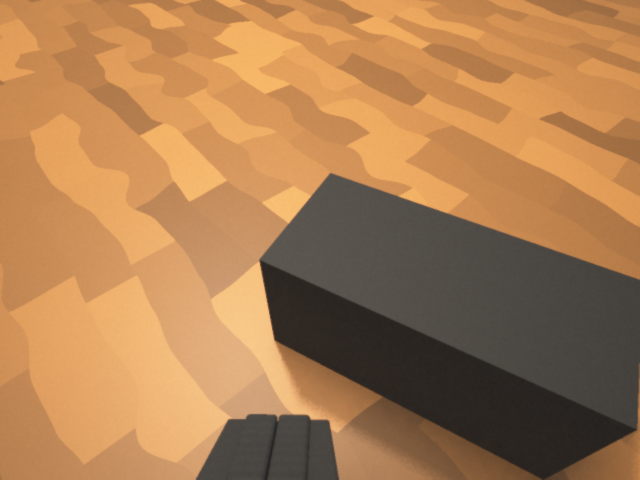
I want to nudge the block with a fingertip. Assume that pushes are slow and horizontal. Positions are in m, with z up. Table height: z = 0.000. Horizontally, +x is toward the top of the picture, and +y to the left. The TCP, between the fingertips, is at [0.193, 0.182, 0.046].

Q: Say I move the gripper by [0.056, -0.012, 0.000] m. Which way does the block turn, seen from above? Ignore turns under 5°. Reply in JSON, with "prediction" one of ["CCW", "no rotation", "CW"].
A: {"prediction": "CW"}

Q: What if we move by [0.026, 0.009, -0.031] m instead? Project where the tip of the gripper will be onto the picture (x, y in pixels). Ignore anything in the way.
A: [264, 390]

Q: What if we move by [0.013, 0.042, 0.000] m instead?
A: [118, 392]

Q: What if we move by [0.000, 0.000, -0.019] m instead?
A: [284, 467]
